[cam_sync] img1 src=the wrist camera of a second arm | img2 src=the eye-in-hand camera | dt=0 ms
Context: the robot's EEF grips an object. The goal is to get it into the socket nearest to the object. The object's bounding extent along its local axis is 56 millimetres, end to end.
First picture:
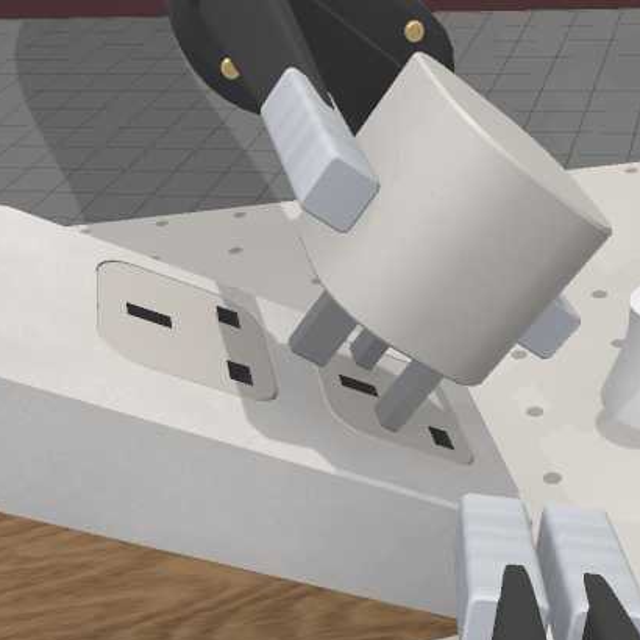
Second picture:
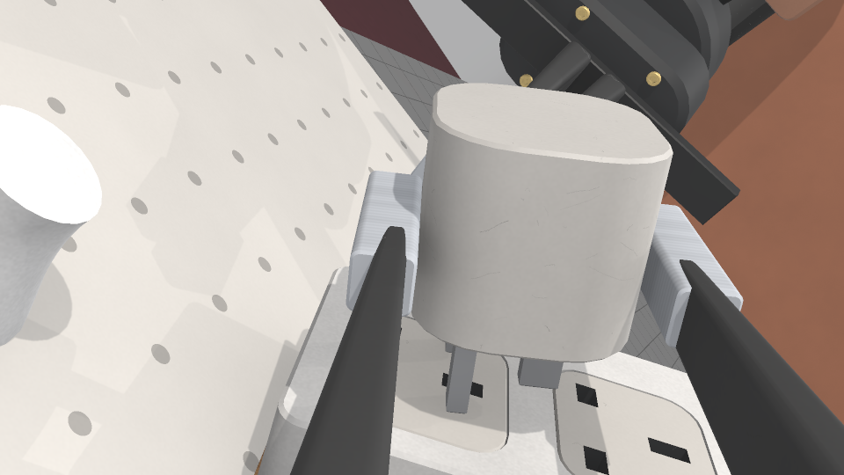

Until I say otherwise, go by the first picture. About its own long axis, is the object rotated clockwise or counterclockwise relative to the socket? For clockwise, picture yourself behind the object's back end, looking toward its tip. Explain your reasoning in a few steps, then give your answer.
Across its tip, its midline runs from x=288, y=346 to x=378, y=393
Matched to the socket, that would run from x=287, y=344 to x=379, y=395
So it's rolled about 4° counterclockwise
So: Counterclockwise

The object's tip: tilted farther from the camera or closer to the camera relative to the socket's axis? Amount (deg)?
Closer, 3°

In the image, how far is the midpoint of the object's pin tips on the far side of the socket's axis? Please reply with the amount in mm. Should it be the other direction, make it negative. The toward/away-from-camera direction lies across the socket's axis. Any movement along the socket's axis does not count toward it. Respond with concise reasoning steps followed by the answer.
The first picture: tip at x=334, y=370, socket at x=390, y=396
The second picture: tip at x=500, y=379, socket at x=427, y=374
Let g be the gap along the axis, d the offset away from the first picture's camera, and s the offset to the right in the first picture
s ≈ -12.5 mm
In the first picture it looks -1.0 mm out along the axis: 0.92 g + 0.4 d + 0.01 s = -1.0
In the second picture it looks 4.4 mm out along the axis: 0.84 g - 0.51 d + 0.17 s = 4.4
Solving: g = 2.7 mm, d = -8.4 mm
So: -8.4

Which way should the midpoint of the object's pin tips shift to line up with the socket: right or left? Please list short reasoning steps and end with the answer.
Tip at x=334, y=370, socket at x=390, y=396
Gap along the axis ≈ 2.6 mm
Pushed straight in, it lands at x=329, y=381
Its miss has a component of 60.7 px left
Scale that way ≈ 4.86 px/mm
Offset = 60.7 / 4.86 = 12.5 mm
So: Right
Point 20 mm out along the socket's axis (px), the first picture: x=434, y=316
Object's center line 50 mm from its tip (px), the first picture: x=495, y=166
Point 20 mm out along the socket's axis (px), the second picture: x=458, y=292
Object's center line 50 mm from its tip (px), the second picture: x=542, y=147
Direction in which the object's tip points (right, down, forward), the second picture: [-0.12, 0.91, 0.39]
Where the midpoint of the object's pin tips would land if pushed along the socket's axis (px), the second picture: x=496, y=389
